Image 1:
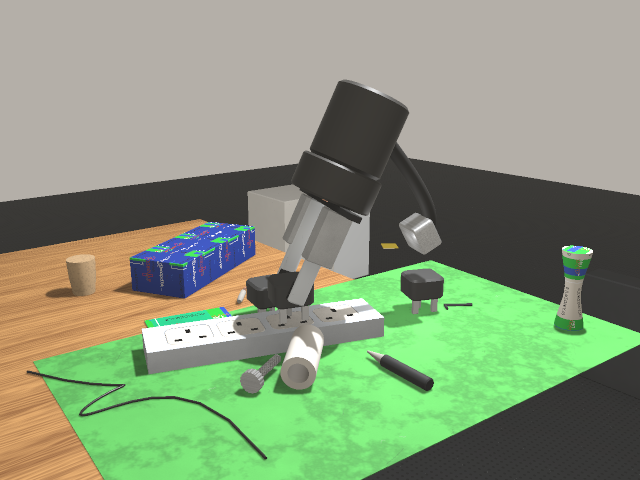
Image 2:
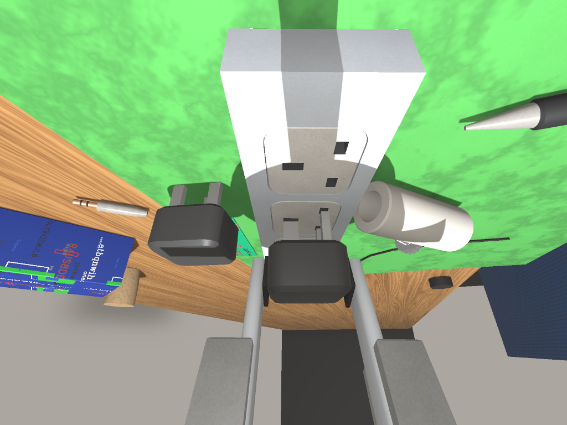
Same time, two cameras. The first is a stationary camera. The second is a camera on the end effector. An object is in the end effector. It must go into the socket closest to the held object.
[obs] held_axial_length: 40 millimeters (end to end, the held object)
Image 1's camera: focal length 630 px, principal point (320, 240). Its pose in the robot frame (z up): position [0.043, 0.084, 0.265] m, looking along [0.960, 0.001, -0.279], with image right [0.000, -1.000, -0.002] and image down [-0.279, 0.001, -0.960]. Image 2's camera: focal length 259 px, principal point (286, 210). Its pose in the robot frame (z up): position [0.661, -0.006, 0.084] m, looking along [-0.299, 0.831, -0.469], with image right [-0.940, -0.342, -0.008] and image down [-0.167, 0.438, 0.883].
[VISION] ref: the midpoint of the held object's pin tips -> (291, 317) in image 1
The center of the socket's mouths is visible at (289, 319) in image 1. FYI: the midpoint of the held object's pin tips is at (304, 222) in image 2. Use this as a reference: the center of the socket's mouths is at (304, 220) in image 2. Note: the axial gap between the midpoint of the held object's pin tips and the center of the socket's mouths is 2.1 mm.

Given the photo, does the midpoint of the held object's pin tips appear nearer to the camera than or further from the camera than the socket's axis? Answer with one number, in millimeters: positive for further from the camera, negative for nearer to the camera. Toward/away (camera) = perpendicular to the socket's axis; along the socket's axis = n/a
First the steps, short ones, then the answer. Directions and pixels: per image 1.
Image 1: leading end at (291, 317), socket at (289, 319)
Image 2: leading end at (304, 222), socket at (304, 220)
Let g be the gap along the axis, d the offset away from image 1's camera, and s the offset to the right in image 1
s ≈ 1.4 mm
In image 1 it looks 2.1 mm out along the axis: 0.92 g + 0.4 d = 2.1
In image 2 it looks 0.1 mm across the axis (right is positive): -0.93 d + 0.36 s = 0.1
Solving: g = 2.1 mm, d = 0.4 mm
=> 0.4
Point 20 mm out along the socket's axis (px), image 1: (289, 300)
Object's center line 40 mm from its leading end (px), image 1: (290, 278)
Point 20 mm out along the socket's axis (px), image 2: (305, 254)
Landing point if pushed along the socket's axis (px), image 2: (304, 218)
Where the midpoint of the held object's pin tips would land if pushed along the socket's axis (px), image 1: (291, 319)
